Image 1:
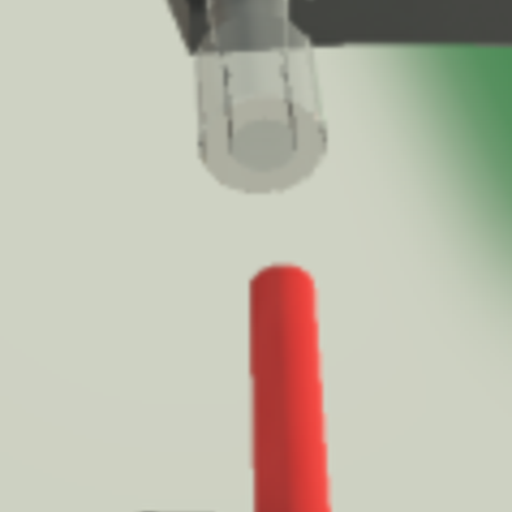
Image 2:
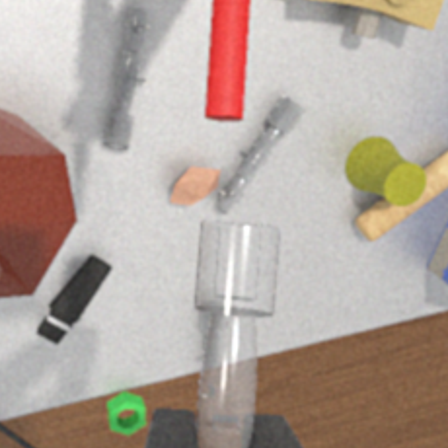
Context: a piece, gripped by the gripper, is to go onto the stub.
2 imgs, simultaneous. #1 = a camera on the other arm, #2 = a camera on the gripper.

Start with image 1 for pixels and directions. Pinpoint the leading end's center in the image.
(263, 146)

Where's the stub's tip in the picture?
(281, 288)

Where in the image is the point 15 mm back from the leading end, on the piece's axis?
(252, 47)

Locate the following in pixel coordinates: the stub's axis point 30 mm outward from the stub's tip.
(271, 70)

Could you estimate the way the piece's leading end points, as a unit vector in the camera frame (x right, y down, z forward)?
[0.03, 0.60, -0.80]

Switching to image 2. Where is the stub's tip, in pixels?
(223, 118)

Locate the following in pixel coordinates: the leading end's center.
(240, 223)

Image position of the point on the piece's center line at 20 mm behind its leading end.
(229, 367)

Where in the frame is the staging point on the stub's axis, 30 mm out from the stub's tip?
(209, 337)

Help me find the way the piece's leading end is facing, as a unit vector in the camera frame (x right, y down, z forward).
[0.08, -1.00, -0.02]

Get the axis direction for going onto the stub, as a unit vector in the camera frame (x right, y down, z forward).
[0.07, -1.00, 0.02]

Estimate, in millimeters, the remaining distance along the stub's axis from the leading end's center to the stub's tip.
14.1 mm

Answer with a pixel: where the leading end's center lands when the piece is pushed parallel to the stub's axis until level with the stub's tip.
(247, 121)

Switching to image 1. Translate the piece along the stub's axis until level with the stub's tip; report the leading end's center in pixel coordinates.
(267, 257)

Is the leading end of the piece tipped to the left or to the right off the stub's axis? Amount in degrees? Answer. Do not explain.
3° right

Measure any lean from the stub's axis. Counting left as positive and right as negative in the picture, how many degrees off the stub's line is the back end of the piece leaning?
3°

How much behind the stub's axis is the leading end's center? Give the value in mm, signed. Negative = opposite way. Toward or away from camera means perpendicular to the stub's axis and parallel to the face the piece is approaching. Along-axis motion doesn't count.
-3.5

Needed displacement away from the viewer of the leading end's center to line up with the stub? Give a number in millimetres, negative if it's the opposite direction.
+3.5

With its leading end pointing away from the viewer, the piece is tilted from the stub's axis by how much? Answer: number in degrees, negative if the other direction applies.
0
